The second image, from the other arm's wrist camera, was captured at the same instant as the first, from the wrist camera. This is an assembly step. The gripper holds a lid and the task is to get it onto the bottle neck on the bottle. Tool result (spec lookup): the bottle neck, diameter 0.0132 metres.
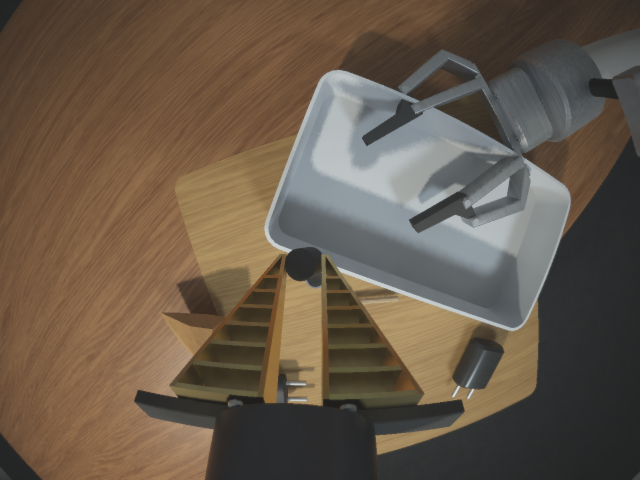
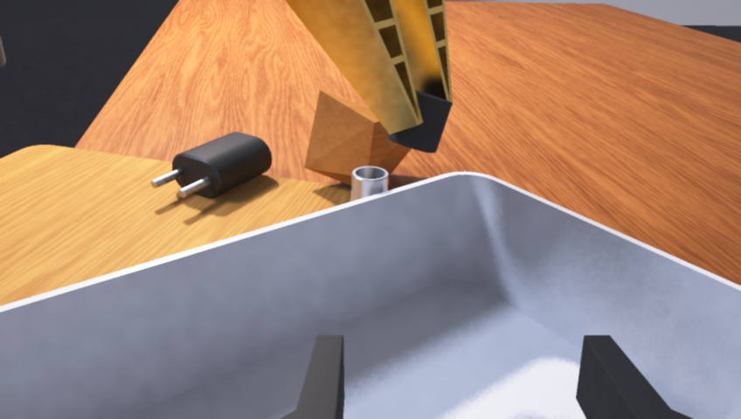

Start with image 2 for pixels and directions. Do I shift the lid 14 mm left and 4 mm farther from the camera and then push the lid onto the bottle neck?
No. Swing the lid's back end 14° left and 12° closer to the camera, pivoting on its leading end. Then make that move, and slide it straight on.
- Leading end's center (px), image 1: (310, 261)
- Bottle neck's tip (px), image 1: (315, 278)
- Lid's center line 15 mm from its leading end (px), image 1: (301, 264)
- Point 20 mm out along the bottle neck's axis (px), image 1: (314, 288)
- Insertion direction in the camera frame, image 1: [0.03, -0.14, 0.99]
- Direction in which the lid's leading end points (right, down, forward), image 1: [0.32, -0.01, 0.95]
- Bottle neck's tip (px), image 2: (370, 173)
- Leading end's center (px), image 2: (411, 144)
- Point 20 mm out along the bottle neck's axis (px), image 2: (372, 119)
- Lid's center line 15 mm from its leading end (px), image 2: (424, 102)
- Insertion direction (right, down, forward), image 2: [-0.04, 0.89, 0.45]
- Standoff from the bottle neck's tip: 13 mm
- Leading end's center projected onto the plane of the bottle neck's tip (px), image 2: (408, 180)
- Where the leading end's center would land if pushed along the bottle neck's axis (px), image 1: (311, 257)
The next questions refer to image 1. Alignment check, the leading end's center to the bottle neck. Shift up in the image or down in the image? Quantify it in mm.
Down, 14 mm
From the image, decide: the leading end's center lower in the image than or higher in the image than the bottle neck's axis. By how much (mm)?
Higher, 14 mm
